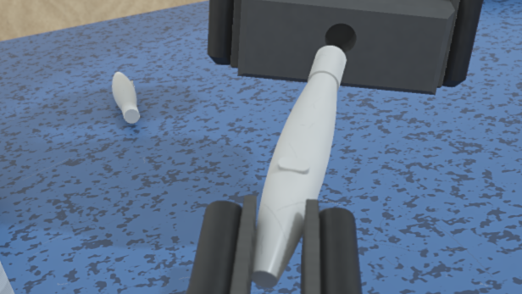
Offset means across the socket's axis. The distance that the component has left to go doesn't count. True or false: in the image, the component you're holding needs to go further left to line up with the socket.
False

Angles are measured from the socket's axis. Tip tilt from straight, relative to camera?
11° toward the camera.

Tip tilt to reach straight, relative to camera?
11° away from the camera.

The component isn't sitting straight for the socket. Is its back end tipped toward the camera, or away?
Away

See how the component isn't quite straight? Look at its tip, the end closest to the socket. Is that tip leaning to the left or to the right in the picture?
Right

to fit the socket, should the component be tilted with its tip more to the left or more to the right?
left
